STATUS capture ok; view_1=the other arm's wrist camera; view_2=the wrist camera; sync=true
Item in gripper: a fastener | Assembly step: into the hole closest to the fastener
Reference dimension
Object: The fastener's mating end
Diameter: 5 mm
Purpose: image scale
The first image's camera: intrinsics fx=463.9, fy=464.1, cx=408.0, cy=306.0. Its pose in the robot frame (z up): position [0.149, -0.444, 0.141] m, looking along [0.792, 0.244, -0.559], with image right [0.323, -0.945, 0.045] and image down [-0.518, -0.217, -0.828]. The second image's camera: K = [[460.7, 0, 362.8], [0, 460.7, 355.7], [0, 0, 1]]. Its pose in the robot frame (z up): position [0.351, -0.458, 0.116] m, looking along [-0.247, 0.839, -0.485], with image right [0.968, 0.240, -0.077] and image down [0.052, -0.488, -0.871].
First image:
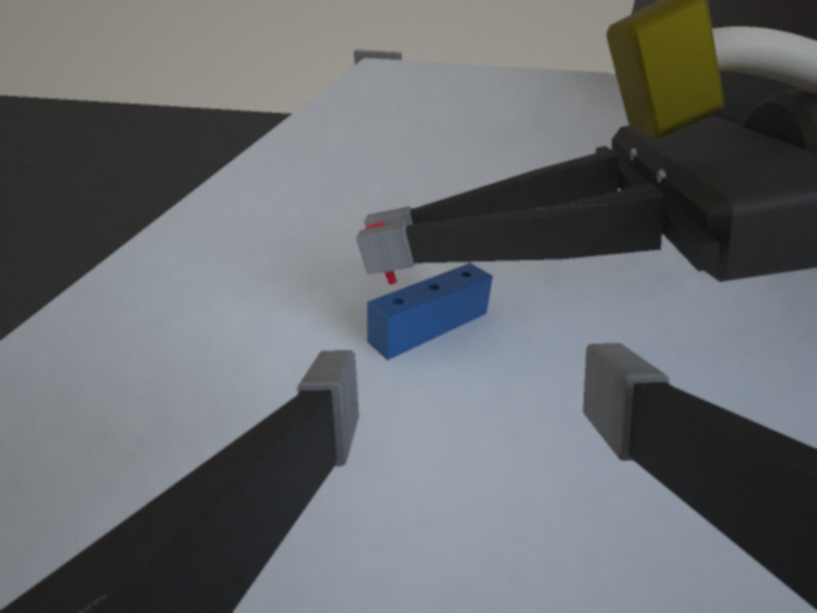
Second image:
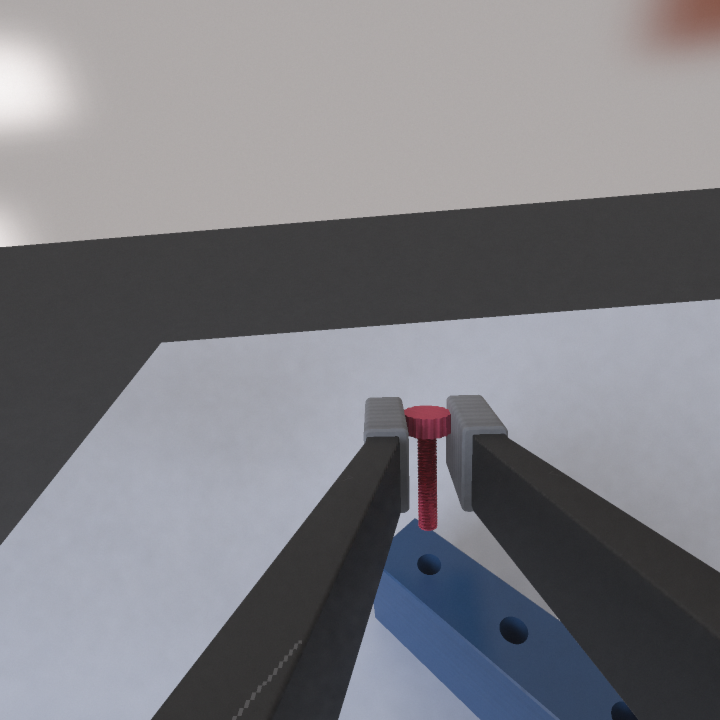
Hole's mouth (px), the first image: [397, 301]
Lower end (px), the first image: [392, 282]
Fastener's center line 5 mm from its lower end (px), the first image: [389, 274]
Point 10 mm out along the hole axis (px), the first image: [398, 285]
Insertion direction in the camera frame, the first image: [-0.05, 0.83, 0.56]
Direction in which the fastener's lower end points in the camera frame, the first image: [0.28, 0.83, 0.48]
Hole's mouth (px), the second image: [429, 564]
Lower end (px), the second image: [427, 526]
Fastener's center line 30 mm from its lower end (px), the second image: [426, 414]
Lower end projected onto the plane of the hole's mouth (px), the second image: [428, 554]
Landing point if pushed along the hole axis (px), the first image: [392, 300]

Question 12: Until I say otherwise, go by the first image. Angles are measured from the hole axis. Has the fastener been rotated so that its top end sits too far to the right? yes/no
no

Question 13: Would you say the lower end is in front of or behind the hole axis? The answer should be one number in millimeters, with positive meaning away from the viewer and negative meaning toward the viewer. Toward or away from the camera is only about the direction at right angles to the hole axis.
0.4

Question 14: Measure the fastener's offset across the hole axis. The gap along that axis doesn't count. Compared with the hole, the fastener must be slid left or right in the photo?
Right

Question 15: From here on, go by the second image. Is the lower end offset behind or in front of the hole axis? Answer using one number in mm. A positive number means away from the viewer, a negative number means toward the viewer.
3.0

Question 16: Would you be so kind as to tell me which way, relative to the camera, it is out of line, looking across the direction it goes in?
Away from the camera
